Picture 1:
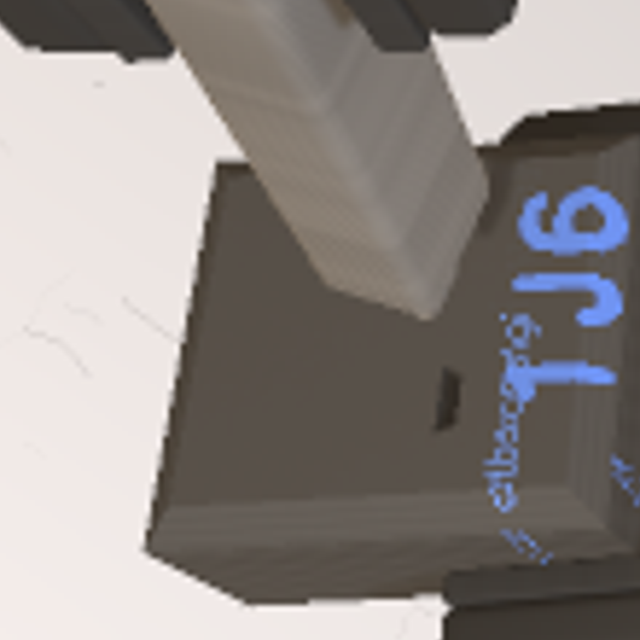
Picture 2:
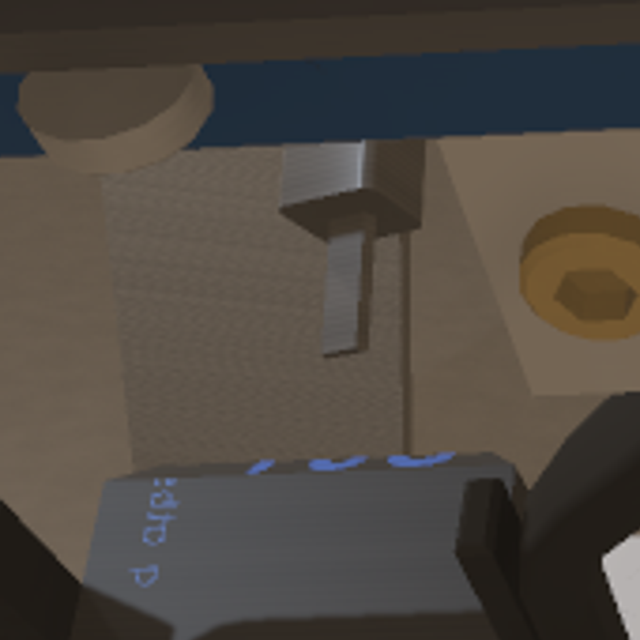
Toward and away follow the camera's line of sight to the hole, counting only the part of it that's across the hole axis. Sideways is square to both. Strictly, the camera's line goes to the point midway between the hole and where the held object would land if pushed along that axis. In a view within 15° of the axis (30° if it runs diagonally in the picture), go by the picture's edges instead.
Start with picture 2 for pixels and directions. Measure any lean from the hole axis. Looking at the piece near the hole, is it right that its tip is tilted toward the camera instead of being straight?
No

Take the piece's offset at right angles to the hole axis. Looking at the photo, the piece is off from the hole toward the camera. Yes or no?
Yes

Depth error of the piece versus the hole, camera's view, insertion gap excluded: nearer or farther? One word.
nearer

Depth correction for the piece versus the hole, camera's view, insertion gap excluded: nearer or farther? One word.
farther

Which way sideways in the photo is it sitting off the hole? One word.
right

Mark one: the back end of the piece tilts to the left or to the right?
left

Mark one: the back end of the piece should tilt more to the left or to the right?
right

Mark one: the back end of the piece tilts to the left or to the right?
left
